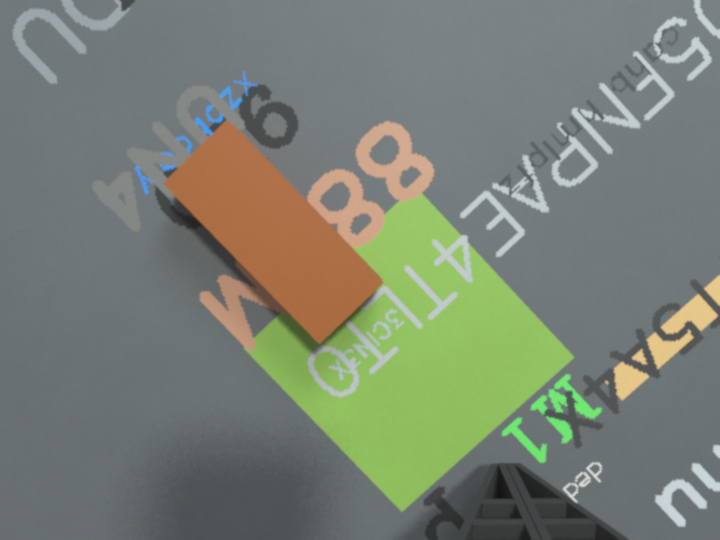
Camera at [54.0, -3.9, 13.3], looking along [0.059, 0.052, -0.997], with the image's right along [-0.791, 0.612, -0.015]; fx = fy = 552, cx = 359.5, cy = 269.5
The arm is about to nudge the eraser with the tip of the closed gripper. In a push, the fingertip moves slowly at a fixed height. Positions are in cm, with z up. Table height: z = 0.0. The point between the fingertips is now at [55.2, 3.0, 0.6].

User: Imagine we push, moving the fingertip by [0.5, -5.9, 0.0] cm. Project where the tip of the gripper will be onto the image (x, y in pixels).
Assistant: [336, 307]

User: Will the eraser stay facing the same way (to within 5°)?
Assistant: Yes
